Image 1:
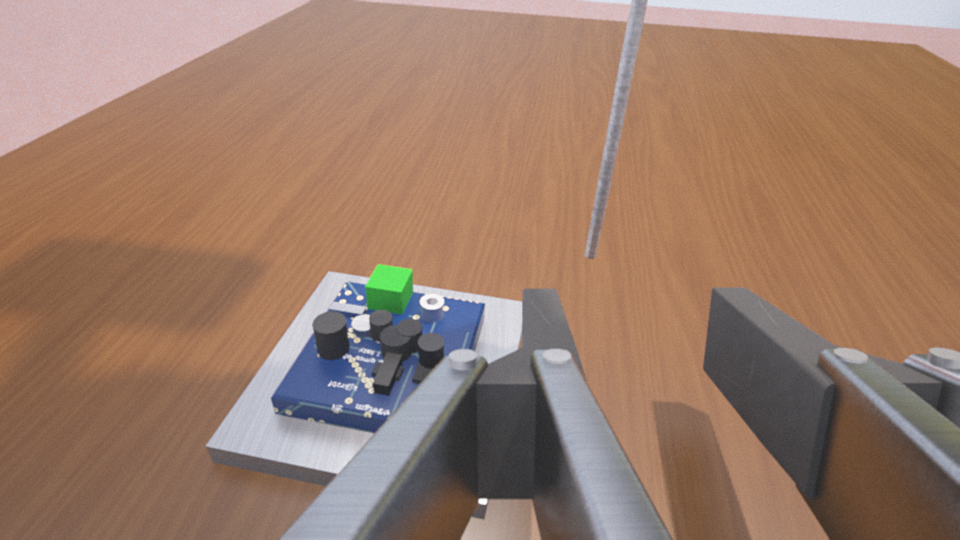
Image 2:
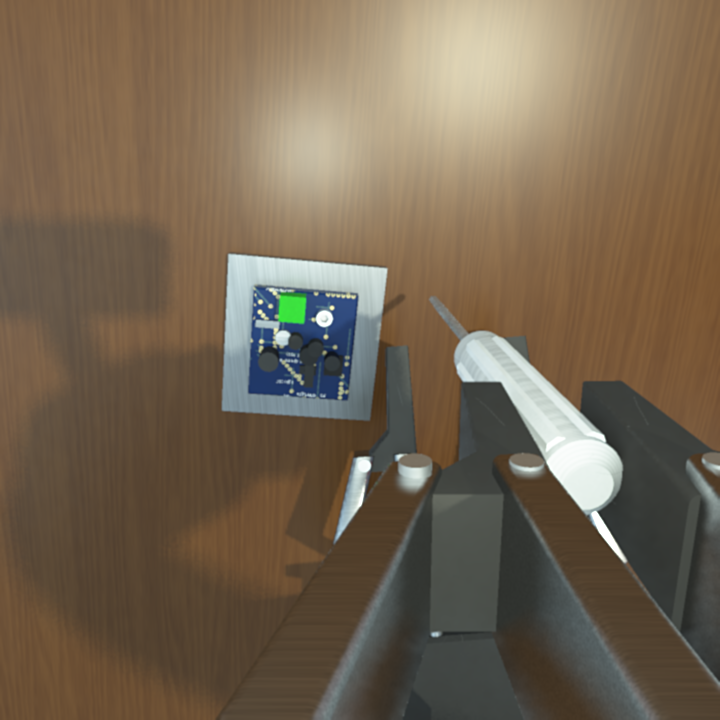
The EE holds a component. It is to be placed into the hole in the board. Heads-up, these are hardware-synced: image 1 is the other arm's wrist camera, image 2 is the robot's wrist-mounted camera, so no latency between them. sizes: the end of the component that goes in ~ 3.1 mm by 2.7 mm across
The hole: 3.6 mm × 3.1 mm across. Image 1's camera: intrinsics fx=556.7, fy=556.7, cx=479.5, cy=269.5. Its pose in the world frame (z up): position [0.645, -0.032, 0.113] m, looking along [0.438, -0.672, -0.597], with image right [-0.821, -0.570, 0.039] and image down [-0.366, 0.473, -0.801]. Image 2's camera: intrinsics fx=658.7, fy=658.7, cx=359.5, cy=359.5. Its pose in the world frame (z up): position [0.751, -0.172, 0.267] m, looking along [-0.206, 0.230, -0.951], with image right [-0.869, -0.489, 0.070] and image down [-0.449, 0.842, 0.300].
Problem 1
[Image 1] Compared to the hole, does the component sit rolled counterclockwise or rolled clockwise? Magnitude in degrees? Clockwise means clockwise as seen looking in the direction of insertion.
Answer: Can't tell exactly from this view: somewhere between 5° clockwise and 25° counterclockwise. A closer look or another angle would help.
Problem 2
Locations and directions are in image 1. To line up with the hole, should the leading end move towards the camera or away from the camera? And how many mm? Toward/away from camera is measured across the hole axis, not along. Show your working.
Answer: Image 1: leading end at (590,256), hole at (432,301)
Image 2: leading end at (433,299), hole at (324,318)
Let g be the gap along the axis, d the offset away from image 1's camera, and s the offset to the right in image 1
s ≈ 40.2 mm
In image 1 it looks 10.8 mm out along the axis: 0.77 g + 0.63 d - 0.11 s = 10.8
In image 2 it looks -4.2 mm out along the axis: 0.24 g - 0.97 d + 0.06 s = -4.2
Solving: g = 11.8 mm, d = 9.7 mm
=> 9.7 mm towards
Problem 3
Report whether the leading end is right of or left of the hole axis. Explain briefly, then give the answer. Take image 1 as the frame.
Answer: Leading end at (590,256), hole at (432,301)
Gap along the axis ≈ 11.9 mm
Pushed straight in, it lands at (583,292)
Its miss has a component of 149.8 px right
Scale that way ≈ 3.73 px/mm
Offset = 149.8 / 3.73 = 40.2 mm
=> Right
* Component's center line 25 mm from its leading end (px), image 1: (607,169)
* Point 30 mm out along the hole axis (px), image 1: (430,202)
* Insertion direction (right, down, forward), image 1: [-0.04, 0.80, 0.60]
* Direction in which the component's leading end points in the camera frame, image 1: [-0.04, 0.80, 0.60]
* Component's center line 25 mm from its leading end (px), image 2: (446,315)
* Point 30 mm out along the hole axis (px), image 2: (326,339)
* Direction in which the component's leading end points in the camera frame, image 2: [-0.07, -0.30, 0.95]
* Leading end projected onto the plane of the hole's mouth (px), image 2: (427,292)
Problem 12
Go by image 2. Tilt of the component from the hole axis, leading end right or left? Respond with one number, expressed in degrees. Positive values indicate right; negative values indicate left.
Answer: 0
